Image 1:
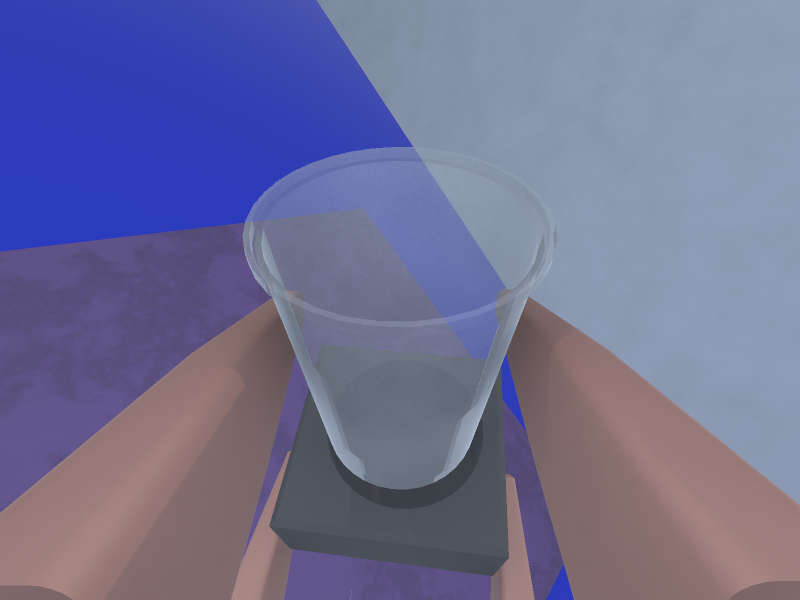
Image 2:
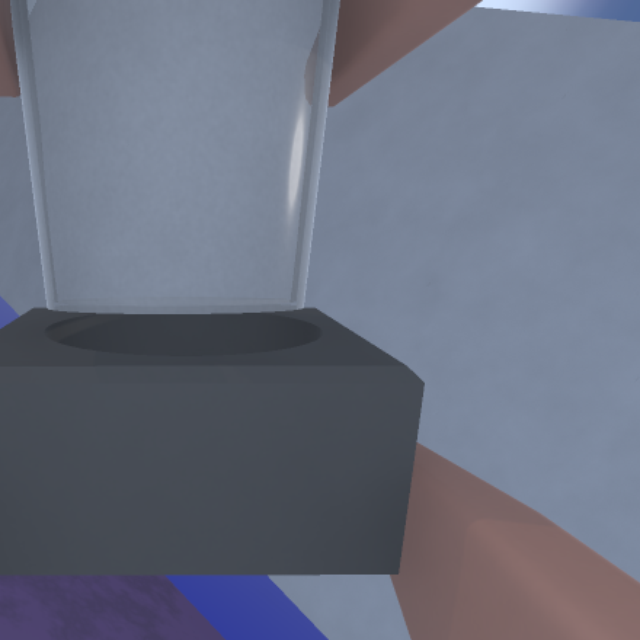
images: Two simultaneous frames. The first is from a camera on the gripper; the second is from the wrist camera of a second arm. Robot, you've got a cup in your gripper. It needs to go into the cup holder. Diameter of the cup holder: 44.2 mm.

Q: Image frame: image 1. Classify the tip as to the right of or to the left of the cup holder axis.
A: Left
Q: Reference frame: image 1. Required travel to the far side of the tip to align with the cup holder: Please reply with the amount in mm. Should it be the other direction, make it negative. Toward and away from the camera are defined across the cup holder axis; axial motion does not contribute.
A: -1.4
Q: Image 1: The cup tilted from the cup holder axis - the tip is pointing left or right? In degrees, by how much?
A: 0°
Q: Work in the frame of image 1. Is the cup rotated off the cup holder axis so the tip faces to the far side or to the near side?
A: Near side
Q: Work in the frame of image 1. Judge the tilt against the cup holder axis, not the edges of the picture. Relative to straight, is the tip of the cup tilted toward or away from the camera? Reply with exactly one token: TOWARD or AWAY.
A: TOWARD
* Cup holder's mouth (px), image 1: [405, 425]
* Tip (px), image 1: [401, 416]
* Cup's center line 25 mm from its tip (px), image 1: [400, 361]
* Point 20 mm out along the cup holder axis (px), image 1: [404, 390]
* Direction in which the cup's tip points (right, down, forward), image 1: [0.01, 0.72, 0.70]
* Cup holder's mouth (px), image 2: [183, 327]
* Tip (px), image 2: [175, 306]
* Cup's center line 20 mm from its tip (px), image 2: [175, 174]
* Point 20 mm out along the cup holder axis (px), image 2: [183, 194]
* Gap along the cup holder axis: 3.2 mm
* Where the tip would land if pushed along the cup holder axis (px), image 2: [175, 326]
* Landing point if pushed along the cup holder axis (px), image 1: [401, 421]
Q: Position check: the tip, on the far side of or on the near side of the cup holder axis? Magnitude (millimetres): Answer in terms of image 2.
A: 1.2 mm to the far side
